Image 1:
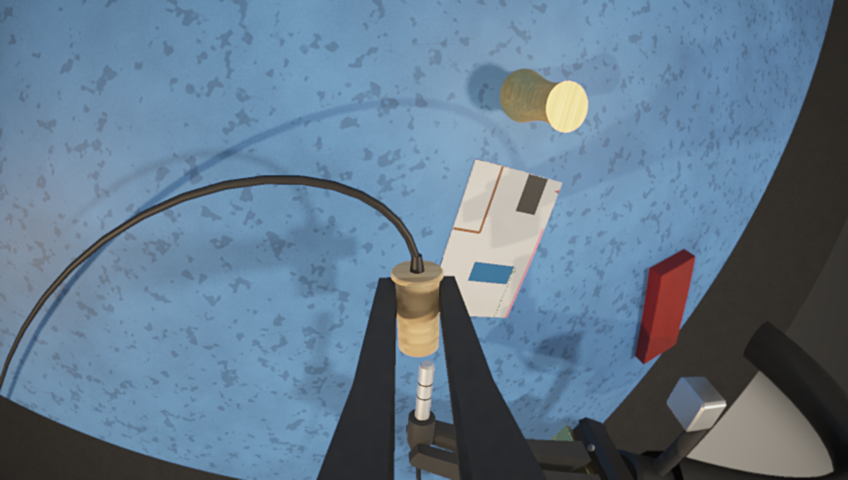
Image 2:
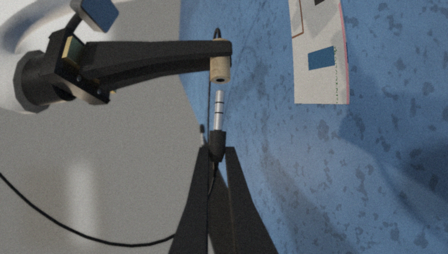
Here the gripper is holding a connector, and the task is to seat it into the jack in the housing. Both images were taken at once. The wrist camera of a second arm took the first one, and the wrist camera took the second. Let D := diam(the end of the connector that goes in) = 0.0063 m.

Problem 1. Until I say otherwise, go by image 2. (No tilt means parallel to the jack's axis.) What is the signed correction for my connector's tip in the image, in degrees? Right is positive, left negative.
-5°

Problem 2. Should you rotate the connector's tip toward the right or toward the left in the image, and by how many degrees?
Toward the left, 5°

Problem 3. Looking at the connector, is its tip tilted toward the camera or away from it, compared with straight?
toward

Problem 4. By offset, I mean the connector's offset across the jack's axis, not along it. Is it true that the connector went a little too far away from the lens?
No

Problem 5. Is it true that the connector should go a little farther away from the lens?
Yes
